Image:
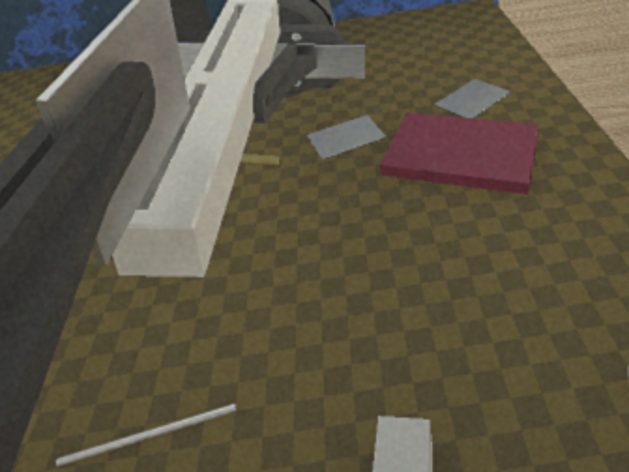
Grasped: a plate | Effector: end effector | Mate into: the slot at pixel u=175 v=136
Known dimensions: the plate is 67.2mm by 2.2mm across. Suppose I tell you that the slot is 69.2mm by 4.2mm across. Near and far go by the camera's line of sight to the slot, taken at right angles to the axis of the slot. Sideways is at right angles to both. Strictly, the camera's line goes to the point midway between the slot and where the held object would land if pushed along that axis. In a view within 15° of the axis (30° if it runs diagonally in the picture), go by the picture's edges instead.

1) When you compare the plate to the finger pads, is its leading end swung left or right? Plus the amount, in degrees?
0°
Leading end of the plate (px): (152, 173)
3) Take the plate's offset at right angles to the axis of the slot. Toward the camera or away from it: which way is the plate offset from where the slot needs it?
Toward
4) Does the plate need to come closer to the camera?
No.
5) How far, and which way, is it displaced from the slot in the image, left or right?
9.2 mm left
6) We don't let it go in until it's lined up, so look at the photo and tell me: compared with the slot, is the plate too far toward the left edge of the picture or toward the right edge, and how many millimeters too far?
Toward the left edge, 9.2 mm
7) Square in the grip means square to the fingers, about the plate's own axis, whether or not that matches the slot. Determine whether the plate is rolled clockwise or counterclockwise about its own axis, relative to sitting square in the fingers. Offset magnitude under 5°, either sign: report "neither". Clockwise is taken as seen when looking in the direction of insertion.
neither
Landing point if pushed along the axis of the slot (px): (157, 194)
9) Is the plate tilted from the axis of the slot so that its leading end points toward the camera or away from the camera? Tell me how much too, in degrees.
0°
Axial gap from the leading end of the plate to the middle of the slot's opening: 8.3 mm
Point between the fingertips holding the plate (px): (133, 80)
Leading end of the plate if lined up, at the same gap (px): (171, 116)
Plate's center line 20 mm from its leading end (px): (137, 116)
